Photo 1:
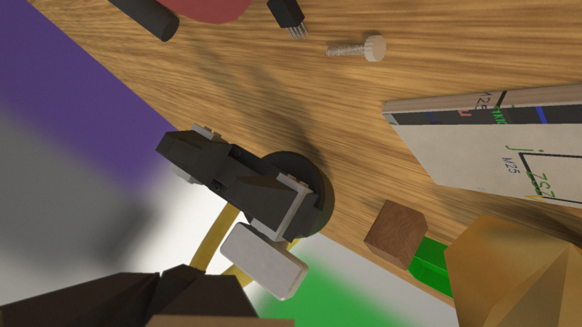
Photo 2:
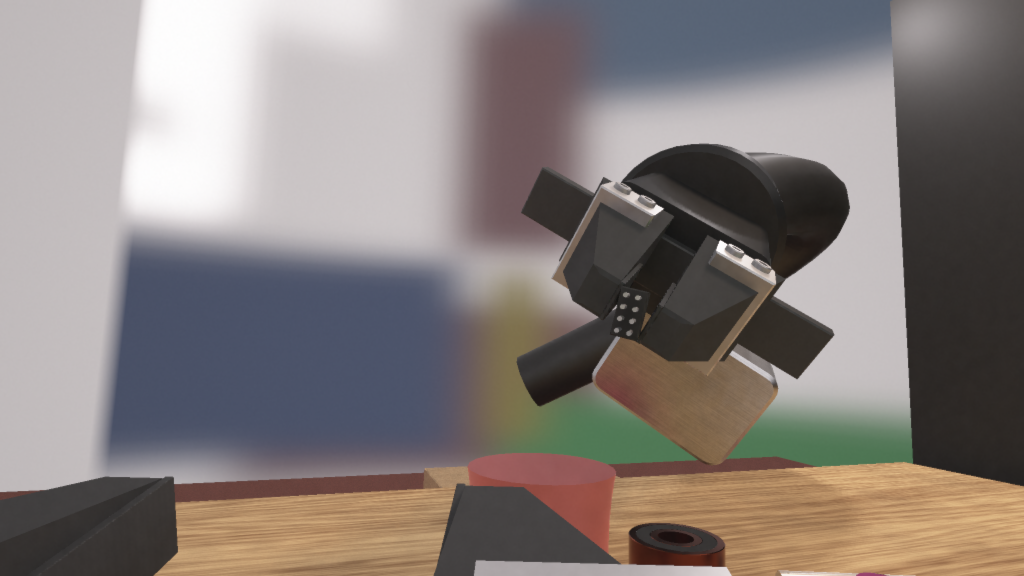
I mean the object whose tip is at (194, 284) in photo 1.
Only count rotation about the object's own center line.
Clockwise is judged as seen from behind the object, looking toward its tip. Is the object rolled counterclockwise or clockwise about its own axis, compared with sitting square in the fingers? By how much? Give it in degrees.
clockwise, 18°
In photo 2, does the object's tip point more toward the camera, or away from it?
toward
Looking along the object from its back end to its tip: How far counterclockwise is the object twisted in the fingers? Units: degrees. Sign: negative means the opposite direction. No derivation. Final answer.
-18
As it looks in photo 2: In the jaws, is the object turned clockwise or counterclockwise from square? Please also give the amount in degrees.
counterclockwise, 18°
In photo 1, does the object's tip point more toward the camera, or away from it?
away
